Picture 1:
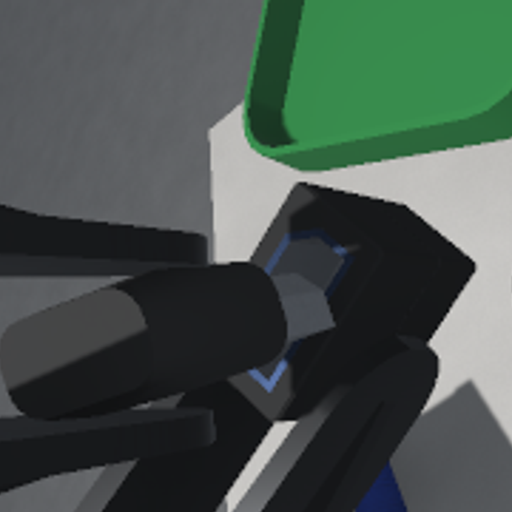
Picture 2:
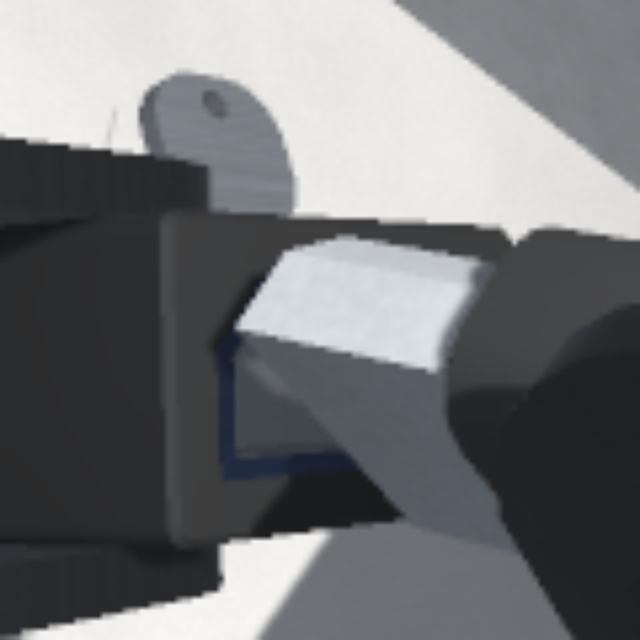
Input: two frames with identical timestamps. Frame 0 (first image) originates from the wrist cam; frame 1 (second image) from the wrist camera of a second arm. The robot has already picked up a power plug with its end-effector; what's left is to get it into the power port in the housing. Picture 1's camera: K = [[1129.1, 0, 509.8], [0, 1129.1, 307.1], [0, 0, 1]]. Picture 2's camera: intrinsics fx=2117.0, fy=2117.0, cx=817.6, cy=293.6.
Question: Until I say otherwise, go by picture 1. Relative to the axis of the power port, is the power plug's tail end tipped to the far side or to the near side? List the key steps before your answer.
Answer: If it were straight, the power plug would be seen about 38° from end-on
It's seen about 29° from end-on
Its tail end leans 38 - 29 = 9° to the near side, so its leading end points to the far side
=> near side

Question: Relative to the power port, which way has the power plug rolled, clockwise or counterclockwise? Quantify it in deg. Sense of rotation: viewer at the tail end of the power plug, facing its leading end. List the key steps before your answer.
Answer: Across its leading end, its midline runs from (252, 288) to (272, 348)
Matched to the power port, that would run from (239, 300) to (285, 336)
So it's rolled about 37° clockwise
=> 37° clockwise

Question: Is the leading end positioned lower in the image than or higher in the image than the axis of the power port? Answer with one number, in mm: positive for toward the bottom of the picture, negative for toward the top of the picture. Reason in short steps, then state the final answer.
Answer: Leading end at (262, 318), power port at (285, 302)
Gap along the axis ≈ 2.3 mm
Pushed straight in, it lands at (274, 318)
Its miss has a component of 17.1 px toward the bottom of the picture
Scale that way ≈ 8.58 px/mm
Offset = 17.1 / 8.58 = 2.0 mm
=> 2.0

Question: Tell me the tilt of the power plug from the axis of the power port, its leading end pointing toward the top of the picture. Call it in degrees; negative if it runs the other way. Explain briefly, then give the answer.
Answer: Leading end at (262, 318)
30 mm back along its center line: (98, 350)
If it were straight, that would be at (56, 311)
The difference has a component of 36.8 px toward the bottom of the picture
At about 11.08 px/mm, that's 36.8 / 11.08 = 3.3 mm
Its tail end leans asin(3.3 / 30) = 6° that way, so its leading end points toward the top of the picture
=> 6

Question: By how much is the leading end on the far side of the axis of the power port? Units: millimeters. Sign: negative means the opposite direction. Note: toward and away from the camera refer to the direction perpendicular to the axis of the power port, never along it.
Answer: 1.4

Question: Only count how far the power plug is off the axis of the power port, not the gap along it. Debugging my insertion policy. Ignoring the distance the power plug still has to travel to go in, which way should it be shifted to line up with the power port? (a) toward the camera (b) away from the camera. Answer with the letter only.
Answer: a
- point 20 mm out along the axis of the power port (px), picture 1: (163, 295)
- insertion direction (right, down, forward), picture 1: [0.43, 0.03, 0.90]
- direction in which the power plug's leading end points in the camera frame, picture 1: [0.28, -0.09, 0.96]
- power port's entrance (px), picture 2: (363, 371)
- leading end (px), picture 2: (364, 371)
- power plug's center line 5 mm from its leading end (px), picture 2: (445, 389)
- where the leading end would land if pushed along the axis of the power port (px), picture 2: (329, 372)
